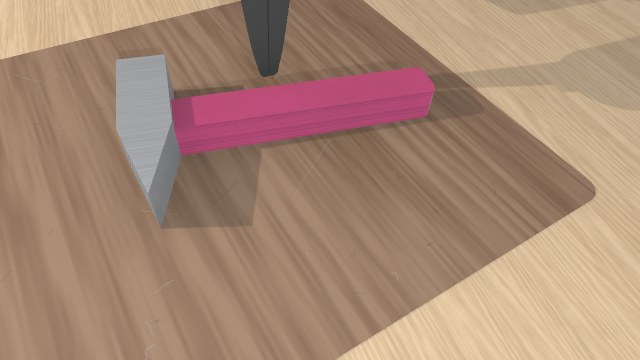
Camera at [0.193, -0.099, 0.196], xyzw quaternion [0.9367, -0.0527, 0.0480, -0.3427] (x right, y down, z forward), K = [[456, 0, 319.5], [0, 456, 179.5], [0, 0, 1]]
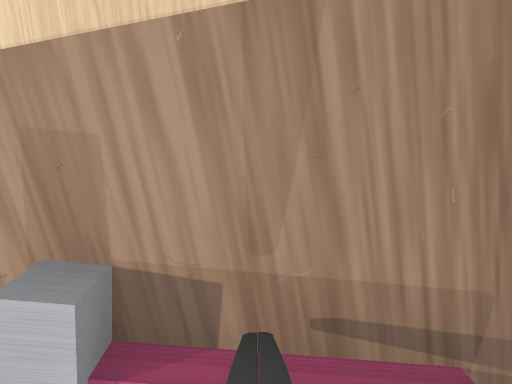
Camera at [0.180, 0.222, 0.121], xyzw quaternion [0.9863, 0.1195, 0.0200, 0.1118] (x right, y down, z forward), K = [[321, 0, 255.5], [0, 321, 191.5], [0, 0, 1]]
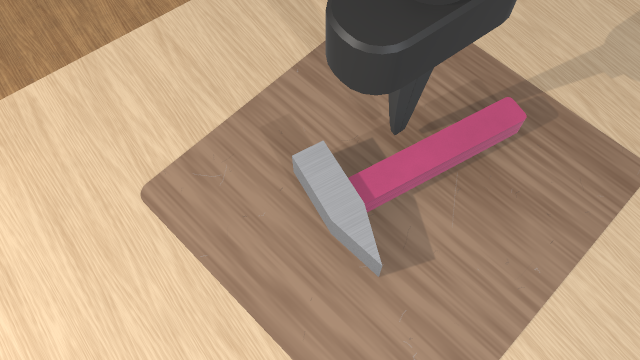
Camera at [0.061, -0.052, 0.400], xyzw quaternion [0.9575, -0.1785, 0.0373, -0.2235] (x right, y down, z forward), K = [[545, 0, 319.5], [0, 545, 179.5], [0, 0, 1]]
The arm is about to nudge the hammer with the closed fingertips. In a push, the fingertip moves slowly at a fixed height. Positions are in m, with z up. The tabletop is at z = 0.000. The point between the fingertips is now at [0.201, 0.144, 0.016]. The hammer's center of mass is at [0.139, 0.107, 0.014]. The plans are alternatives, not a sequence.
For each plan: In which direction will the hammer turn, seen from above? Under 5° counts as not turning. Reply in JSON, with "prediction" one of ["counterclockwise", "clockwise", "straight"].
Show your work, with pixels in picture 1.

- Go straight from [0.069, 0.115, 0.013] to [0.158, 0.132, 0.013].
Center of mass: [163, 120]
Path: [38, 118] to [199, 92]
Looking along the push, its line passes 0.021 m left of the center of mass.
Pushing on the left turns it clockwise.
Answer: {"prediction": "clockwise"}

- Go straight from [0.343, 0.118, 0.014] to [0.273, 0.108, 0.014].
Center of mass: [163, 120]
Path: [489, 93] to [389, 108]
Looking along the push, its line passes 0.018 m left of the center of mass.
The fingertip meets that side 45° from head-on, so it slides along it, and the force ends up near the center of mass.
Answer: {"prediction": "straight"}
